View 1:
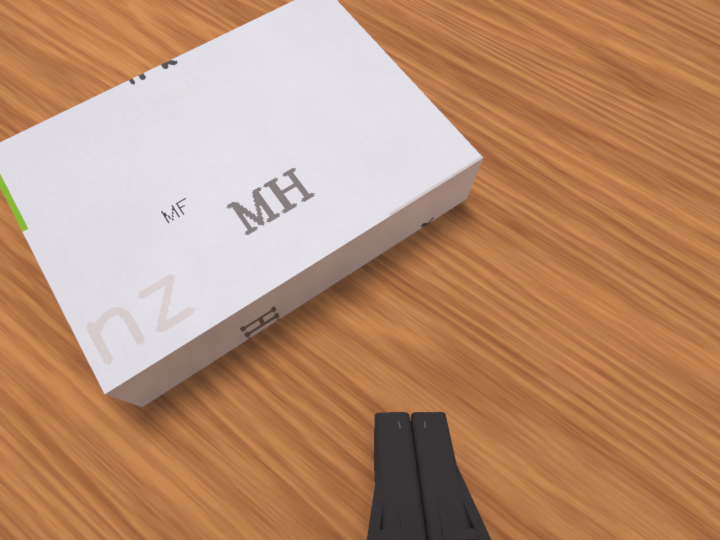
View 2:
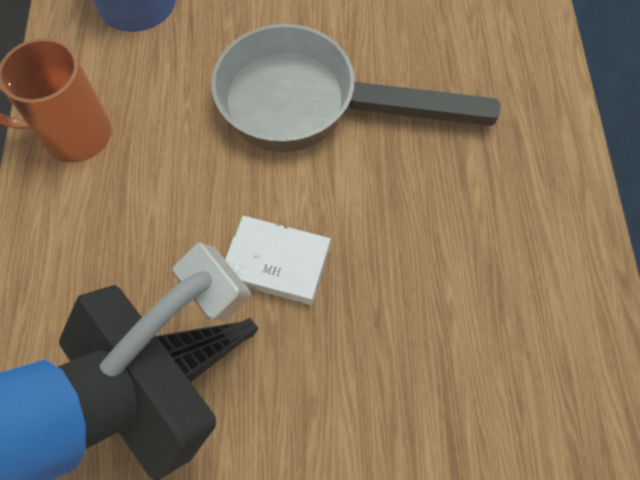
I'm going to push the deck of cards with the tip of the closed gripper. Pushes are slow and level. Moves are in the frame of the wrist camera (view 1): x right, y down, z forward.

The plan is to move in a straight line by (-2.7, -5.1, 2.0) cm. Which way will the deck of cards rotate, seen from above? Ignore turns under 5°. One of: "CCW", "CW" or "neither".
CCW

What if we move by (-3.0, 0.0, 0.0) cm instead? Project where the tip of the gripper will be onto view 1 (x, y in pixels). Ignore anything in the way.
(244, 435)

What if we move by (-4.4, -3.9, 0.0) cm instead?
(167, 222)

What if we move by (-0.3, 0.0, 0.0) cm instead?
(392, 435)
